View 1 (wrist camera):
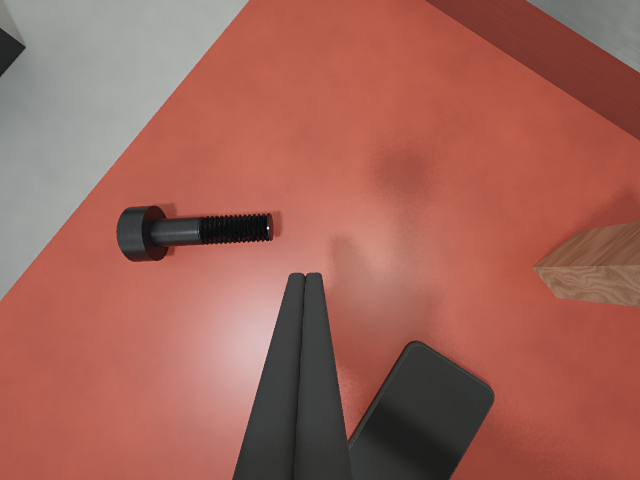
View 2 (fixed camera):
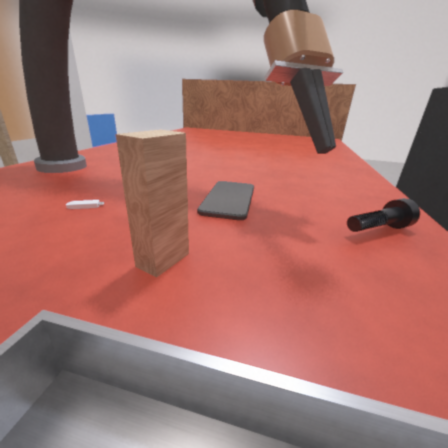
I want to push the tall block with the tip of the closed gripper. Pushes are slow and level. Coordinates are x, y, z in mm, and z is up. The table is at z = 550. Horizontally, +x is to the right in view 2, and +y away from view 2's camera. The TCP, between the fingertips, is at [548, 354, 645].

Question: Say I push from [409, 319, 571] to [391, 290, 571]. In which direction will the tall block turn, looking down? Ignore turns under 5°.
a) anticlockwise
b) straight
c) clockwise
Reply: b
